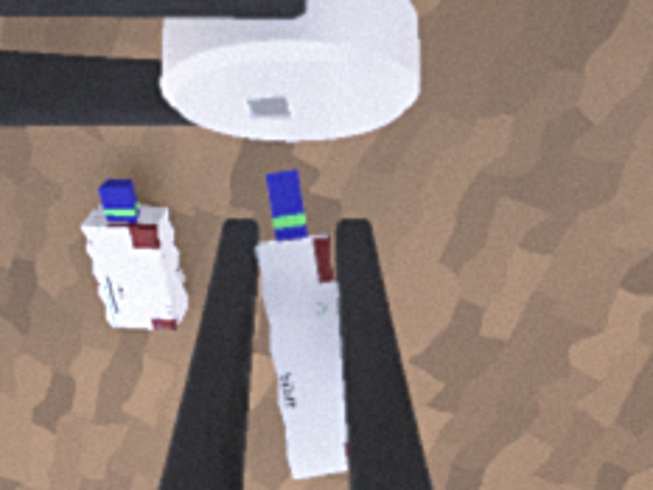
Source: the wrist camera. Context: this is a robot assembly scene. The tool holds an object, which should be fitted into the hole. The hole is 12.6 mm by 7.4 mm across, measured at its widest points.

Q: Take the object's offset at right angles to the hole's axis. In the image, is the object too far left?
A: No
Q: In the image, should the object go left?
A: Yes
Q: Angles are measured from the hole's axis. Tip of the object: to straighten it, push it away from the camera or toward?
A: Away
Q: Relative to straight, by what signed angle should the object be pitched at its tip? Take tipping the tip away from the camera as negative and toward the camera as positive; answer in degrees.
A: -13°
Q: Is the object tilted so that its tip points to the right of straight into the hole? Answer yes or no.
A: no
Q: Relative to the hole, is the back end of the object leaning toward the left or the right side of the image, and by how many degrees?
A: Toward the right side, 9 degrees
